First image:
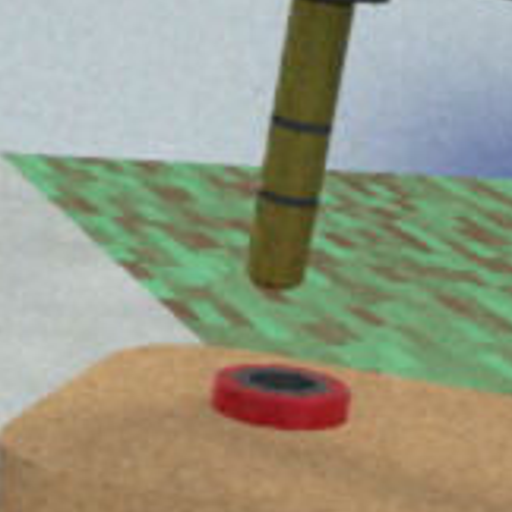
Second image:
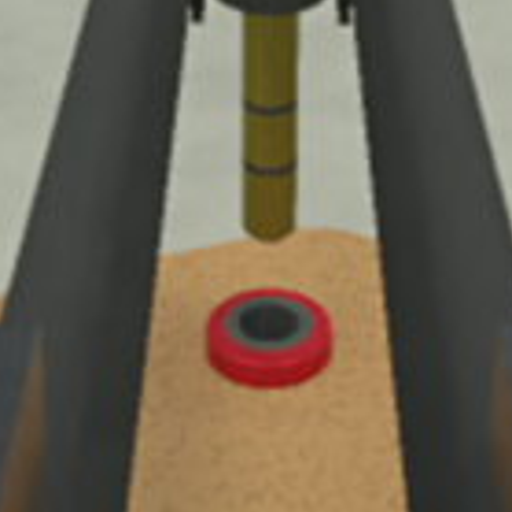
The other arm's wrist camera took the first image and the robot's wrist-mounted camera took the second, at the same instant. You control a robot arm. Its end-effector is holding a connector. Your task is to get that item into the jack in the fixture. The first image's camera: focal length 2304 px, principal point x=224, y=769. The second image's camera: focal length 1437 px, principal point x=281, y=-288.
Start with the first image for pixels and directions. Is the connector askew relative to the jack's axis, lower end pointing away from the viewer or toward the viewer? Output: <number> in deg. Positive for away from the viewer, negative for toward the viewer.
2
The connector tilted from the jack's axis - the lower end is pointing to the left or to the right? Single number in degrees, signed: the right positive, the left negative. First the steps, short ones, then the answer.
Lower end at x=272, y=284
20 mm back along its center line: x=307, y=91
If it were straight, that would be at x=295, y=88
The difference has a component of 12.4 px to the right
At about 9.97 px/mm, that's 12.4 / 9.97 = 1.2 mm
Its top leans asin(1.2 / 20) = 3° that way, so its lower end points to the left
So: -3
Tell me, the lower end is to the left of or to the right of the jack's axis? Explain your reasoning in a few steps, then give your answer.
Lower end at x=272, y=284, jack at x=282, y=381
Gap along the axis ≈ 9.8 mm
Pushed straight in, it lands at x=262, y=375
Its miss has a component of 21.2 px to the left
Scale that way ≈ 9.48 px/mm
Offset = 21.2 / 9.48 = 2.2 mm
So: Left
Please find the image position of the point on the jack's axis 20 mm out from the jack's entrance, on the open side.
x=305, y=190
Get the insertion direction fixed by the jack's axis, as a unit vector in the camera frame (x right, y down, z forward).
[-0.11, 0.90, 0.41]
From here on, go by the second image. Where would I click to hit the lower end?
x=269, y=231
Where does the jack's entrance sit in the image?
x=269, y=323
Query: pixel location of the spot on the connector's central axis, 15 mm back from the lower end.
x=270, y=112
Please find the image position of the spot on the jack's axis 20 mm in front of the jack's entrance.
x=269, y=159
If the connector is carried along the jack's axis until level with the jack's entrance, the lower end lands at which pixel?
x=268, y=308
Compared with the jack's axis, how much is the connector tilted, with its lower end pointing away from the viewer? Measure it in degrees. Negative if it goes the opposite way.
4
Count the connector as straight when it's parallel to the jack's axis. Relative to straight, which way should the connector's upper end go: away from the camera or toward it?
Its upper end should go away from the camera.
